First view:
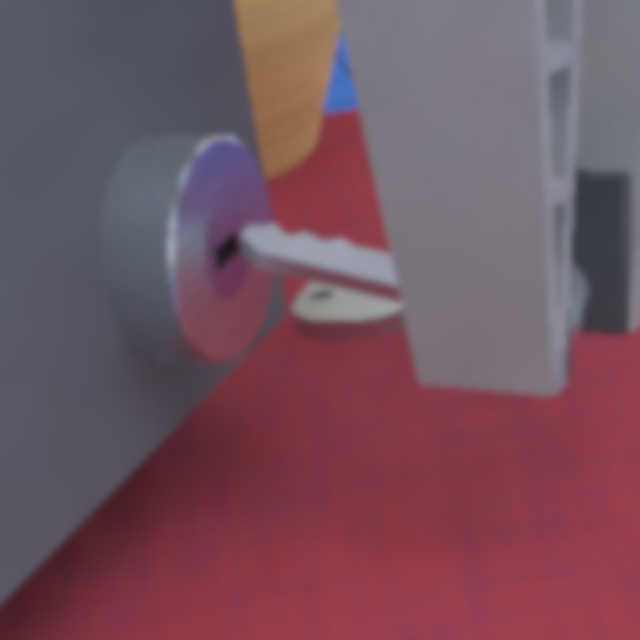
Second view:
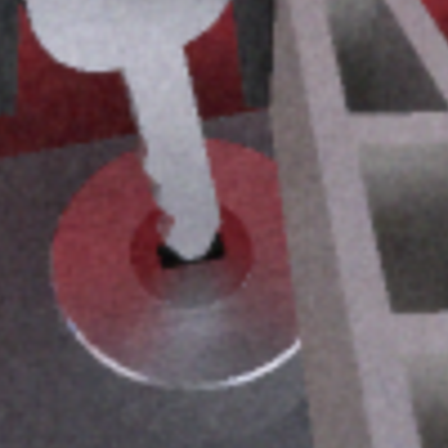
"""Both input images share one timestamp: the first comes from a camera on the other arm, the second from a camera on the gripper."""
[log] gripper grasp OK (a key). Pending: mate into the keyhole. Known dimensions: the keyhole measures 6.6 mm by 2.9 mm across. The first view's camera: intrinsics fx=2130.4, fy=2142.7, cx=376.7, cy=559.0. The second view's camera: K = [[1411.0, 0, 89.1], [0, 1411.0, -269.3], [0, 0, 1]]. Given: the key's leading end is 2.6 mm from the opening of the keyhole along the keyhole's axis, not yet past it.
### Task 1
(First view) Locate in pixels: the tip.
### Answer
(243, 239)

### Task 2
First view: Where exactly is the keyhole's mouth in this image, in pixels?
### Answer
(226, 250)

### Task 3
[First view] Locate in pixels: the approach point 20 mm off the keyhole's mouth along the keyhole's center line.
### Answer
(374, 254)

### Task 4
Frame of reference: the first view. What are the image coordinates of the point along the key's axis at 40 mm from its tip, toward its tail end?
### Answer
(556, 317)

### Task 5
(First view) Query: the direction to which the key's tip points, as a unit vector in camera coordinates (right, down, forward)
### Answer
[-0.95, -0.26, 0.19]

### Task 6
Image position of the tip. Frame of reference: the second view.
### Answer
(192, 249)

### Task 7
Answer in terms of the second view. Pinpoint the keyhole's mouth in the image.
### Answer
(191, 251)

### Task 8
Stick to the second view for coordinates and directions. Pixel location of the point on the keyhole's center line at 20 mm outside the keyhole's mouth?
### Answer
(180, 120)

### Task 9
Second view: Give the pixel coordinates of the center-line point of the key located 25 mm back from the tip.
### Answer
(142, 33)

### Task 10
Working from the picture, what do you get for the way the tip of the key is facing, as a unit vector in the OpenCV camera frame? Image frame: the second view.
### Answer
[0.21, 0.91, 0.36]

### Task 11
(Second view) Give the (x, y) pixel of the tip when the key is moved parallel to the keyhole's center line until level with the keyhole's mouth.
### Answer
(193, 264)

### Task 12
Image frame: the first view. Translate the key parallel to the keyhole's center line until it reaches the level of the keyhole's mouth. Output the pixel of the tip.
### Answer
(225, 239)

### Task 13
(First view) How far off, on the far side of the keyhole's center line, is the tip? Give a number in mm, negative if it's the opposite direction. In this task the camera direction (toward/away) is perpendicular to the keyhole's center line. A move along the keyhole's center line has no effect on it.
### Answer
-0.5

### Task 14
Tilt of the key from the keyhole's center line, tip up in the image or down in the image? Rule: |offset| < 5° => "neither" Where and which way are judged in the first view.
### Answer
up

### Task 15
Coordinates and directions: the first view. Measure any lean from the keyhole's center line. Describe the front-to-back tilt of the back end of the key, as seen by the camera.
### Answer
Leaning away from the camera

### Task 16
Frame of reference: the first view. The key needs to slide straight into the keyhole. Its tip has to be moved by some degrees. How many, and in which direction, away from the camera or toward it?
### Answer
10.3 degrees, away from the camera.

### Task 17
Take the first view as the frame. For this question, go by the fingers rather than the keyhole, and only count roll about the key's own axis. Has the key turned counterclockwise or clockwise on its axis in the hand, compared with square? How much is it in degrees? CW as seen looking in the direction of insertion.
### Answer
counterclockwise, 18.1°

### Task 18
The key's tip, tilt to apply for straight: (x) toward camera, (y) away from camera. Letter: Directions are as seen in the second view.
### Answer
y

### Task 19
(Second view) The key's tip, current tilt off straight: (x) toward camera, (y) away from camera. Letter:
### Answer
x
